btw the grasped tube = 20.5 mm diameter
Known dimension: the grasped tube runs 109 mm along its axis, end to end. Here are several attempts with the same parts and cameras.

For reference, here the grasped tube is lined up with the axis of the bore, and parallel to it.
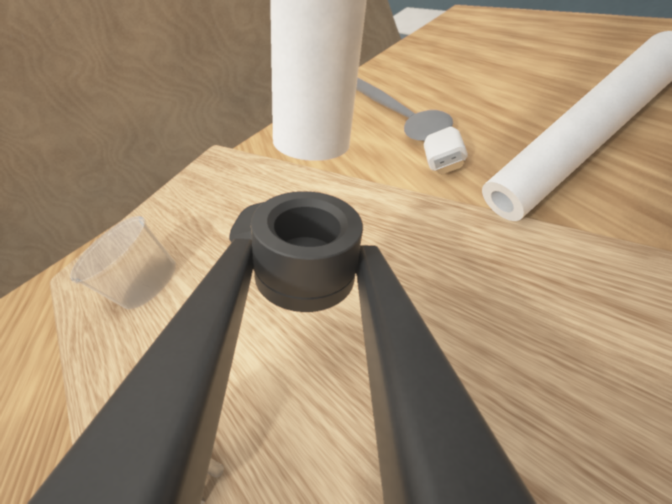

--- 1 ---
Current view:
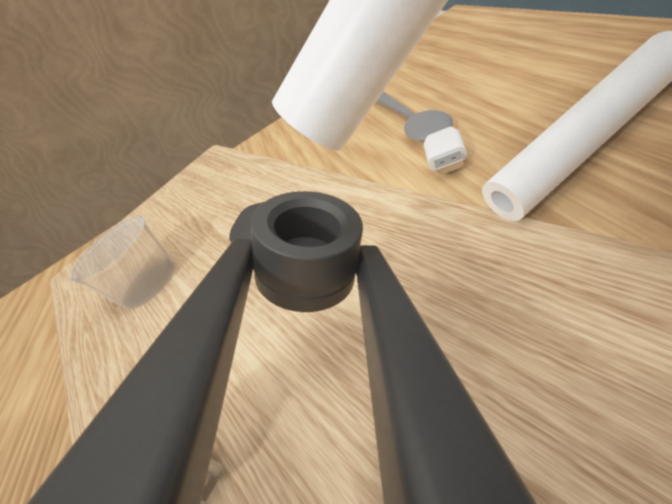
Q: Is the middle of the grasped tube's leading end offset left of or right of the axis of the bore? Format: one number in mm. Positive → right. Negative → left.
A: -1
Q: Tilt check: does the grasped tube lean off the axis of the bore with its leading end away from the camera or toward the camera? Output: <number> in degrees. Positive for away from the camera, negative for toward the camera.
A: -7
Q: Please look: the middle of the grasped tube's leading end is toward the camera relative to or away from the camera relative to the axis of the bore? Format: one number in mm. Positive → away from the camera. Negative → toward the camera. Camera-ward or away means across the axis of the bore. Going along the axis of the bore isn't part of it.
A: -5
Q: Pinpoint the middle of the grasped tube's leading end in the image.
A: (308, 124)
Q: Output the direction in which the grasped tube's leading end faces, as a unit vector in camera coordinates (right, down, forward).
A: [-0.56, 0.69, 0.45]

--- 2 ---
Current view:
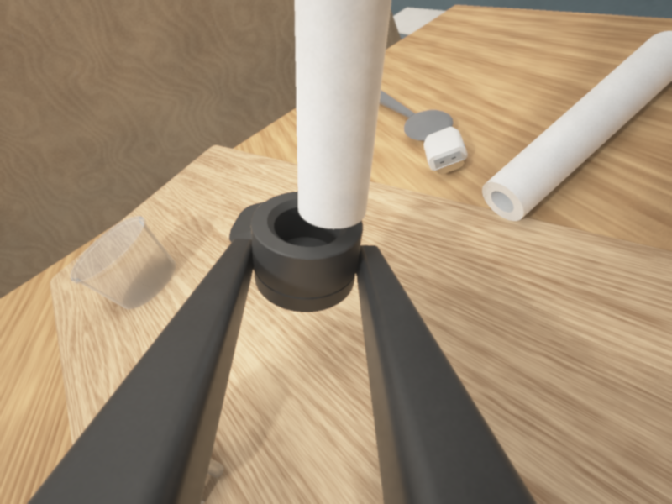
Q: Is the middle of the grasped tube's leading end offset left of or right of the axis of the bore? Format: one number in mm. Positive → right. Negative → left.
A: +7
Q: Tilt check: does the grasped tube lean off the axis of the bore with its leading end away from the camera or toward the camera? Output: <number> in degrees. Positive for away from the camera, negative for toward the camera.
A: 0
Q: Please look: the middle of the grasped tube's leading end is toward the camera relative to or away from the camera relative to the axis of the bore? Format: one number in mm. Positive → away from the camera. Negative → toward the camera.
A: -1
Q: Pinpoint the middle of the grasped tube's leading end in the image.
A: (332, 207)
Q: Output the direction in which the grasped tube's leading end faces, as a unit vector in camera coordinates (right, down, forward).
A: [-0.04, 0.76, 0.65]

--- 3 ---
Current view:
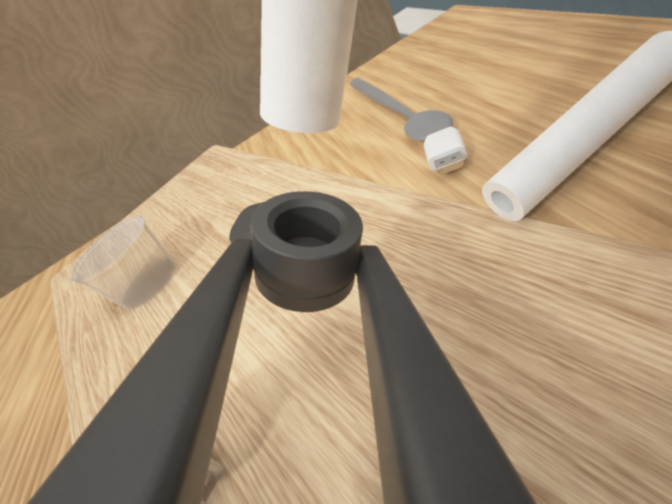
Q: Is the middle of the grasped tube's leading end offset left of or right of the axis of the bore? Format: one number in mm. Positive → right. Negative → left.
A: -3
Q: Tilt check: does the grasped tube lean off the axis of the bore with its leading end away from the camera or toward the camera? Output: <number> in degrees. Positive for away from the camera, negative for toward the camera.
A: -1
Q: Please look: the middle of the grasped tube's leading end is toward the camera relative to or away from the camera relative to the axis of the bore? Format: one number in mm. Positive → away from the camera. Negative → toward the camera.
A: +1
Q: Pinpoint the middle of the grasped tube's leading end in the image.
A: (300, 116)
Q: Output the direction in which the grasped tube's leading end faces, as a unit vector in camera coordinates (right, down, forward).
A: [-0.12, 0.76, 0.63]

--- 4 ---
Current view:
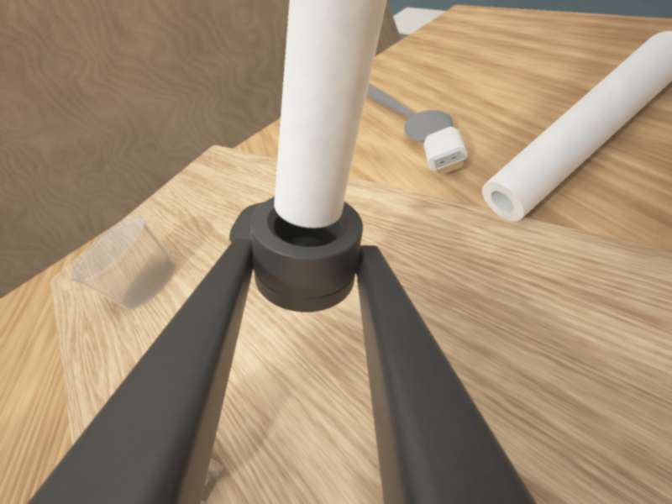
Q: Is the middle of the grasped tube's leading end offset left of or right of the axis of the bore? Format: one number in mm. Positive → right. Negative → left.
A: 0
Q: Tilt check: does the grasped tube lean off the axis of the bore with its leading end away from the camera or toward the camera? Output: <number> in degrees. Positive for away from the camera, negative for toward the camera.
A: 0
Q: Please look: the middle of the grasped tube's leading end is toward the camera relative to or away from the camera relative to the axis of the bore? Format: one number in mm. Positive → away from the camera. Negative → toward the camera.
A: 0
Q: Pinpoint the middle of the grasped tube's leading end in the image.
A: (308, 206)
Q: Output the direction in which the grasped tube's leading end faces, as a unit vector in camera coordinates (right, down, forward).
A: [-0.15, 0.75, 0.65]

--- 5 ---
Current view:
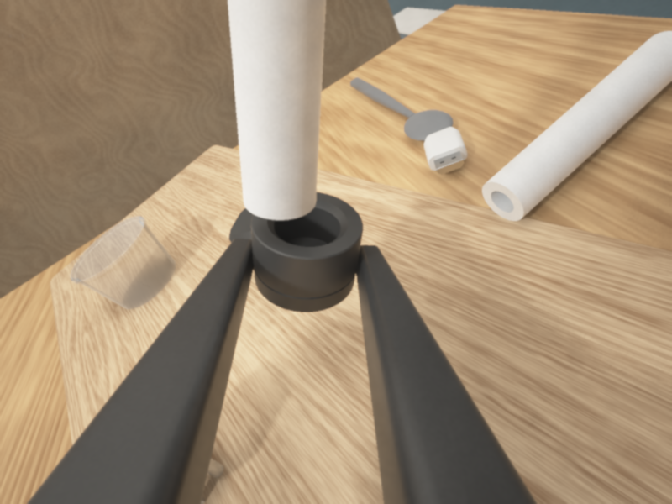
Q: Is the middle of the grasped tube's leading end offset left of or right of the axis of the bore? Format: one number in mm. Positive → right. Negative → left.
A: -8
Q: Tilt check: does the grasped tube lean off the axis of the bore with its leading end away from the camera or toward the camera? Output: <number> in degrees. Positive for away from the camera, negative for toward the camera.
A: -3
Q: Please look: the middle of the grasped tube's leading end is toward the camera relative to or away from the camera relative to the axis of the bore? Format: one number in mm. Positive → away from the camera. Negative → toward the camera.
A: -4
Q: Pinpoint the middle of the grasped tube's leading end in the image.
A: (280, 200)
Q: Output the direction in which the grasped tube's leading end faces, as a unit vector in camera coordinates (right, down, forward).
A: [-0.06, 0.79, 0.61]
